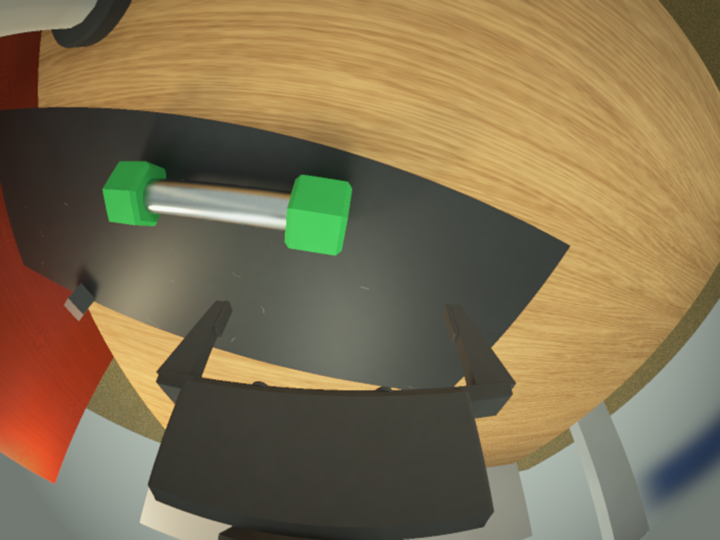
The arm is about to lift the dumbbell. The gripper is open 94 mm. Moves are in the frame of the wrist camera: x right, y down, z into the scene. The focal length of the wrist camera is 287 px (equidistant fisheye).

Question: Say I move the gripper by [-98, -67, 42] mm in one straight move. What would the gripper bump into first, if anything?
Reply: The dumbbell

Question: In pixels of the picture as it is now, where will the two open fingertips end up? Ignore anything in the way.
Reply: [143, 199] and [257, 187]

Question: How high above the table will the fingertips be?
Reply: 13 mm

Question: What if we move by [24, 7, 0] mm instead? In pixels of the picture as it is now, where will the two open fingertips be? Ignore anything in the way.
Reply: [281, 322] and [492, 321]

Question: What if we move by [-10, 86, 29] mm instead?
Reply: [251, 434] and [404, 442]

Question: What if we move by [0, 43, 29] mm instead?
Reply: [258, 374] and [425, 378]

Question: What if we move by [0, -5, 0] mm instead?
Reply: [231, 294] and [444, 297]

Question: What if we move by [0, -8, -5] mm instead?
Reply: [226, 289] and [448, 292]

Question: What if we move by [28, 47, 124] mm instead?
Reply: [325, 342] and [432, 342]

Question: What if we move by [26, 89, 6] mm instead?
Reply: [301, 467] and [473, 461]

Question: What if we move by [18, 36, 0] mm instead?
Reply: [272, 383] and [476, 382]
